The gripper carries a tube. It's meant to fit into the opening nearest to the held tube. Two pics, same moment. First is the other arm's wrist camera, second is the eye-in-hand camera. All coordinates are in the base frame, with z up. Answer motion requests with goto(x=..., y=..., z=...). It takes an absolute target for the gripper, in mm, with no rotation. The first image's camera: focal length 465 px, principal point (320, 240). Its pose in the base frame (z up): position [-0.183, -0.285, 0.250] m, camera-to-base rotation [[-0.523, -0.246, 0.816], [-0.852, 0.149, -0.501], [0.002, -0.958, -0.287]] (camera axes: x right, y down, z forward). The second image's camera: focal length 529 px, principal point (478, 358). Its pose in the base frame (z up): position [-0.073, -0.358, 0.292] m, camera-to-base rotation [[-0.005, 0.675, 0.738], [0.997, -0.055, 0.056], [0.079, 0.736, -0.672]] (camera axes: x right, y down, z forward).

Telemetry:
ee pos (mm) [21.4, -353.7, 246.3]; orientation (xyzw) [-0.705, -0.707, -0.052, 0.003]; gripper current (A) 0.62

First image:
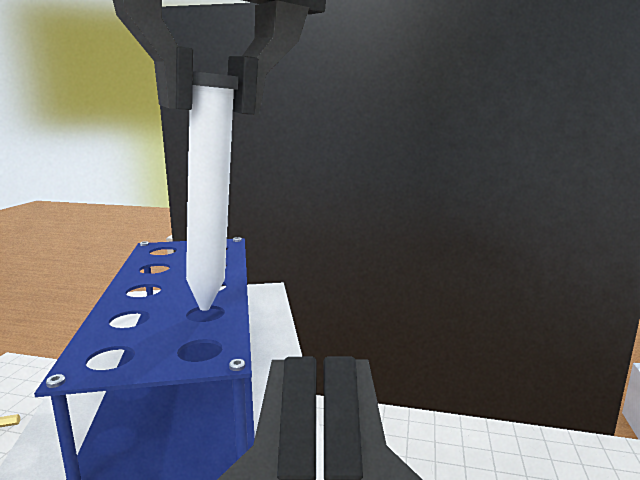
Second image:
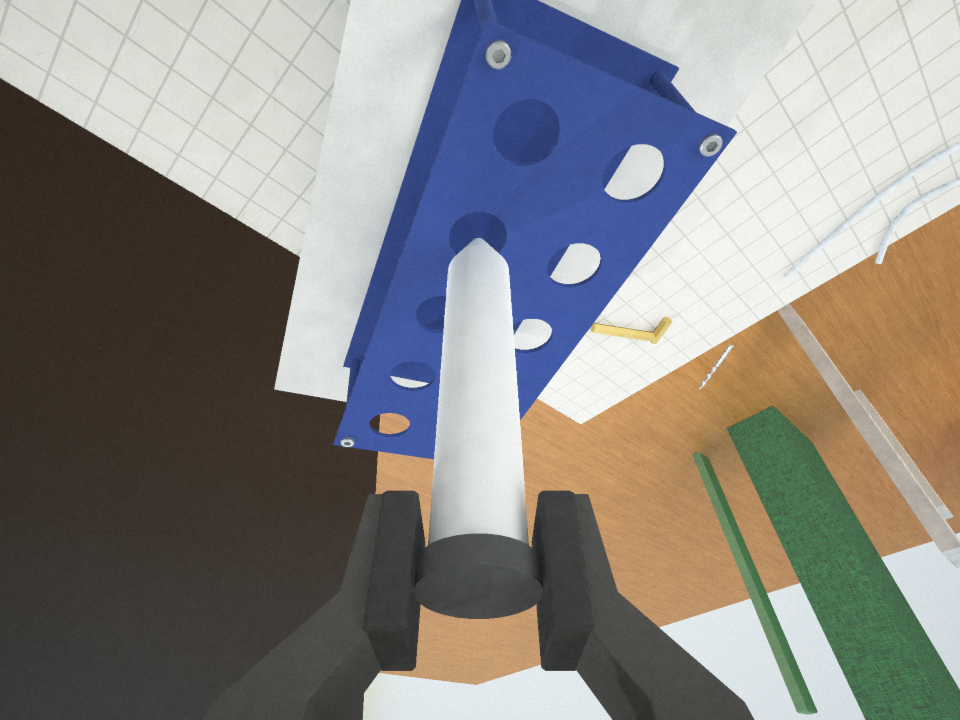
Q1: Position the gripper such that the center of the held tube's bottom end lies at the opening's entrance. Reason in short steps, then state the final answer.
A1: Now at [21.4, -353.7, 246.3]
Move by [-1.0, 0.0, -2.2]
x: 21.4 - 1.0 = 20.4
y: -353.7 + 0.0 = -353.7
z: 246.3 - 2.2 = 244.1
Final answer: goto(x=20.4, y=-353.7, z=244.1)
